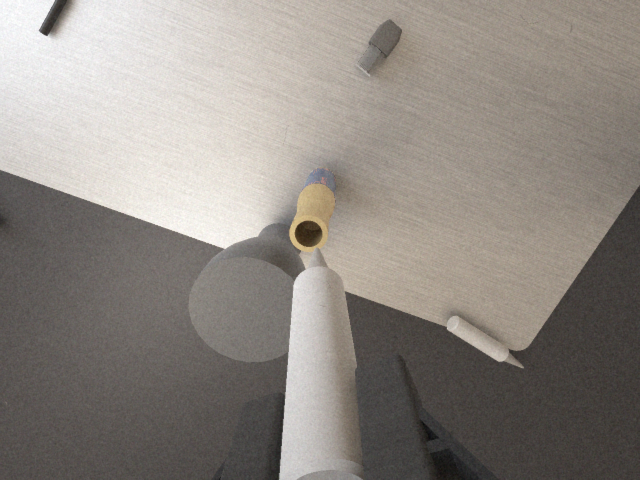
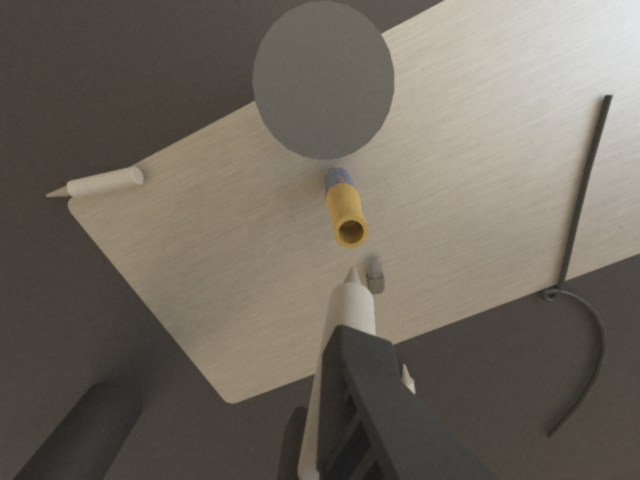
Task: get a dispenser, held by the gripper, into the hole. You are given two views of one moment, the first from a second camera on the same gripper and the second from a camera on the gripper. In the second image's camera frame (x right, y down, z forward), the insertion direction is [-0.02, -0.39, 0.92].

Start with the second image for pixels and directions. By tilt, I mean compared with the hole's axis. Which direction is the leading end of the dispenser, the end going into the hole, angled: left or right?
right
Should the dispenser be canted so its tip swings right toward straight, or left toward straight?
Left
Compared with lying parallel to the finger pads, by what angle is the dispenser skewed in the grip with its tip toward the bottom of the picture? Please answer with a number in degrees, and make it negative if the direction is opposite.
-1.6
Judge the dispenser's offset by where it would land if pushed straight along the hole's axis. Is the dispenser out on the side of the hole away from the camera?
Yes
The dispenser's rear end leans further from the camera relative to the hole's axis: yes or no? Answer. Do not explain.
No
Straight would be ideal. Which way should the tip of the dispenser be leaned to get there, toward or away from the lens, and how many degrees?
Toward the lens, 2.6°
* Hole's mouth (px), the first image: [308, 233]
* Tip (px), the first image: [317, 250]
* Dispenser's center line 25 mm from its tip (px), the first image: [318, 289]
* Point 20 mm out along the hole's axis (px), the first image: [304, 251]
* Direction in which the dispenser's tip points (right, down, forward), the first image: [-0.03, -0.42, 0.91]
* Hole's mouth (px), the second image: [351, 232]
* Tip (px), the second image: [352, 268]
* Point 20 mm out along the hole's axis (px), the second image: [355, 249]
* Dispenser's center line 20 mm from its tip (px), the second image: [351, 295]
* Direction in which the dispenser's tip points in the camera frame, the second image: [0.10, -0.37, 0.92]
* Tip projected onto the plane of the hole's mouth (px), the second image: [347, 243]
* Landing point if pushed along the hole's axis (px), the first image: [320, 227]
